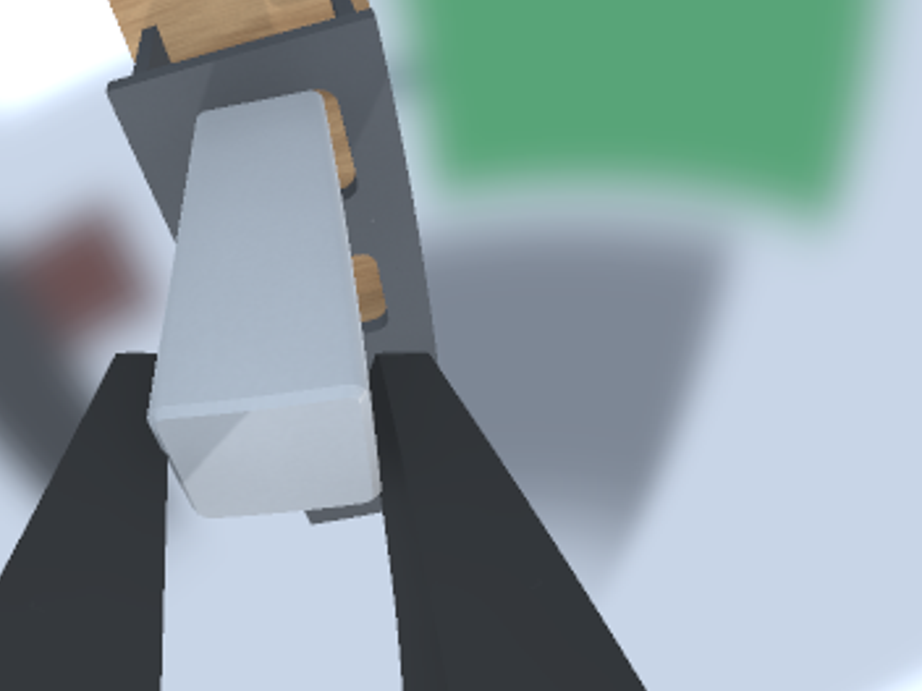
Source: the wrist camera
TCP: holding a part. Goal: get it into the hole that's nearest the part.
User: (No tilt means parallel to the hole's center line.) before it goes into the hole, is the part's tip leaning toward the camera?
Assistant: no
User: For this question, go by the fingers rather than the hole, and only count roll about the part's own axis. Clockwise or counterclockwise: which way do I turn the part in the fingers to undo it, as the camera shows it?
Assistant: clockwise
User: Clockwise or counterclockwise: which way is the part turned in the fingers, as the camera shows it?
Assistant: counterclockwise
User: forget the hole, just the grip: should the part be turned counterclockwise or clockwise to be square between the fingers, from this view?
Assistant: clockwise
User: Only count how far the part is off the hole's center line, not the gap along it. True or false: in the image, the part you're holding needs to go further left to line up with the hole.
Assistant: False
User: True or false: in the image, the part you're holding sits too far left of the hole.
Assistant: True
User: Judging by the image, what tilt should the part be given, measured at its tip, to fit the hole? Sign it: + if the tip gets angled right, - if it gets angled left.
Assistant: -2°
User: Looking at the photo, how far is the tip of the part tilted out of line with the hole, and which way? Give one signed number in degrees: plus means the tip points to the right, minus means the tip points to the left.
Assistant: 2°
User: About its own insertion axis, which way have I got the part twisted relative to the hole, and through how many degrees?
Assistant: Clockwise, through 4 degrees.
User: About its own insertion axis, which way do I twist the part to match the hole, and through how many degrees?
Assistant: Counterclockwise, through 4 degrees.
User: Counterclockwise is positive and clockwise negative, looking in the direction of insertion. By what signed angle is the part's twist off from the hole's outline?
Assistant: -4°
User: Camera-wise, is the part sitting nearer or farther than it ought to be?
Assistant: nearer
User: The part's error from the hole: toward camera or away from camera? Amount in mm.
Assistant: Toward camera, 2.7 mm.
